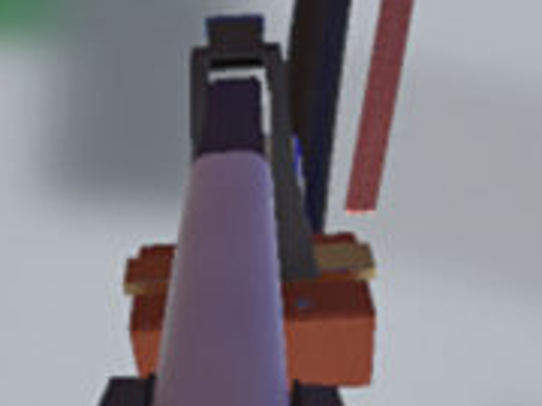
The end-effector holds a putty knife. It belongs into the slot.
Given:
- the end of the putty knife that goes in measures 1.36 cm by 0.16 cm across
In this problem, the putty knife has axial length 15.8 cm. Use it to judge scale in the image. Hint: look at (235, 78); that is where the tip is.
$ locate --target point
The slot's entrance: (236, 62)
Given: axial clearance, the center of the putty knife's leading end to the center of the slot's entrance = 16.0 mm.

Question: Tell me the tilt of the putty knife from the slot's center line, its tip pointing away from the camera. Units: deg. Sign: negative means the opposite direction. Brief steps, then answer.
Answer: If it were straight, the putty knife would be seen about 17° from end-on
It's seen about 16° from end-on
Its rear end leans 17 - 16 = 1° toward the camera, so its tip points away from the camera
Answer: 1

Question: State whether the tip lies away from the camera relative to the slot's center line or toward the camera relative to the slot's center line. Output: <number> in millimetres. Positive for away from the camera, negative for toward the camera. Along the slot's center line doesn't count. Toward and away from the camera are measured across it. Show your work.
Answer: Tip at (235, 78), slot at (236, 62)
Gap along the axis ≈ 16.0 mm
Pushed straight in, it lands at (234, 62)
Its miss has a component of 0.3 px toward the camera
Scale that way ≈ 3.3 px/mm
Offset = 0.3 / 3.3 = 0.1 mm
Answer: -0.1

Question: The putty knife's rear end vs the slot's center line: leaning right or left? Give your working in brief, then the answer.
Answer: Tip at (235, 78)
50 mm back along its center line: (232, 143)
If it were straight, that would be at (239, 148)
The difference has a component of 6.5 px left
At about 4.79 px/mm, that's 6.5 / 4.79 = 1.4 mm
Its rear end leans asin(1.4 / 50) = 2° that way, so its tip points right
Answer: left
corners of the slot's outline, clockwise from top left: (210, 59), (262, 56), (262, 65), (211, 68)
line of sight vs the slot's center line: 16°
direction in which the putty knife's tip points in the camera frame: [-0.06, -0.57, 0.82]
